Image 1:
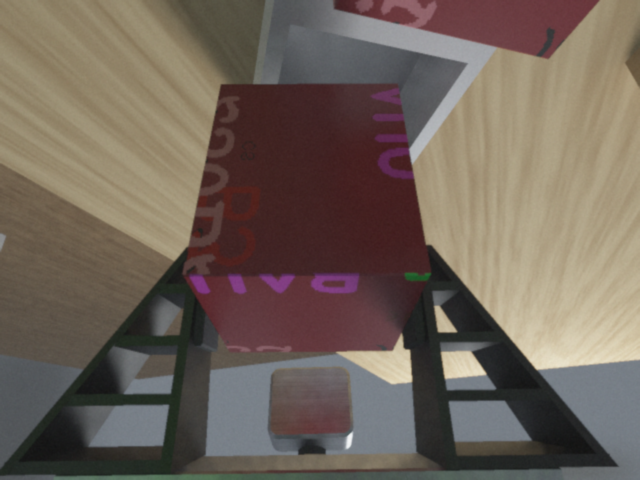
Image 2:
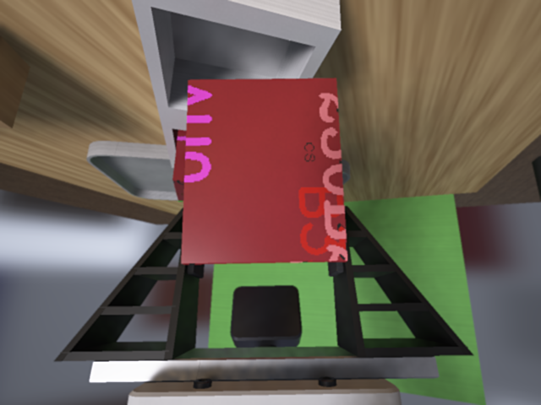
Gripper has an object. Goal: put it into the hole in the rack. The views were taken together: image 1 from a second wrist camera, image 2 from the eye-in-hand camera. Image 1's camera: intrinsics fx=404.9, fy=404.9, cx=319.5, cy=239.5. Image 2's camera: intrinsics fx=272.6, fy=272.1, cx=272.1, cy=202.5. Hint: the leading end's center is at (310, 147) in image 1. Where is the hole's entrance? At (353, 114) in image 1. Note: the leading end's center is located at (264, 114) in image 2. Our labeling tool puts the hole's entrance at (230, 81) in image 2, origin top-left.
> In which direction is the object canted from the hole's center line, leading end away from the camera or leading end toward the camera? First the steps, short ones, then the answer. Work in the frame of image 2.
If it were straight, the object would be seen about 57° from end-on
It's seen about 62° from end-on
Its rear end leans 62 - 57 = 5° away from the camera, so its leading end points toward the camera
Final answer: toward

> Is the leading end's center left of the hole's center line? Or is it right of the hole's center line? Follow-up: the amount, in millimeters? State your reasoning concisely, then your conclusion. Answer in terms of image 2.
Leading end at (264, 114), hole at (230, 81)
Gap along the axis ≈ 15.1 mm
Pushed straight in, it lands at (265, 83)
Its miss has a component of 35.3 px right
Scale that way ≈ 2.31 px/mm
Offset = 35.3 / 2.31 = 15.3 mm
Final answer: 15.3 mm right

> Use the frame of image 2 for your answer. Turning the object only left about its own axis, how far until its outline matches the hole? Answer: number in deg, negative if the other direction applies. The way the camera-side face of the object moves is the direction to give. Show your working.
Across its leading end, its midline runs from (205, 114) to (322, 113)
Matched to the hole, that would run from (204, 107) to (318, 120)
So it's rolled about 15° left
Final answer: -15

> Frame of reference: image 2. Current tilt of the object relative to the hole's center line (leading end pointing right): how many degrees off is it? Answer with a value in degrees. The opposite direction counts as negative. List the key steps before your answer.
Leading end at (264, 114)
50 mm back along its center line: (265, 232)
If it were straight, that would be at (260, 231)
The difference has a component of 6.0 px right
At about 2.59 px/mm, that's 6.0 / 2.59 = 2.3 mm
Its rear end leans asin(2.3 / 50) = 3° that way, so its leading end points left
Final answer: -3

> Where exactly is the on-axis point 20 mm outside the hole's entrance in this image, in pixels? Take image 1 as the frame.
(358, 159)

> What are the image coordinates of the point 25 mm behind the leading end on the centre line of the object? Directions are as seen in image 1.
(310, 208)

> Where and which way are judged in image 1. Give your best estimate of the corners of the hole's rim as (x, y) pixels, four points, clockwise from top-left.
(290, 24), (468, 63), (393, 172), (262, 154)

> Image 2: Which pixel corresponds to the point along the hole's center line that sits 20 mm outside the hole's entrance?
(227, 122)

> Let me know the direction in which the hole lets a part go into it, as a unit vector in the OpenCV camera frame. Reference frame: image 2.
[0.02, -0.97, 0.25]

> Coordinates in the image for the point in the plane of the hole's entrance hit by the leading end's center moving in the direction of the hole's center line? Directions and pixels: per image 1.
(309, 114)

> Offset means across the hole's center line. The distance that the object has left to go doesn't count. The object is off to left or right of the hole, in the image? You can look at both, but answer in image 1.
Left

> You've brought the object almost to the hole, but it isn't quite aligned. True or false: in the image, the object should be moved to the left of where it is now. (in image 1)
False

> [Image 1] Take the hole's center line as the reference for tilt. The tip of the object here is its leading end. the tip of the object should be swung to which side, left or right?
left

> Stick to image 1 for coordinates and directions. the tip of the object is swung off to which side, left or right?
right
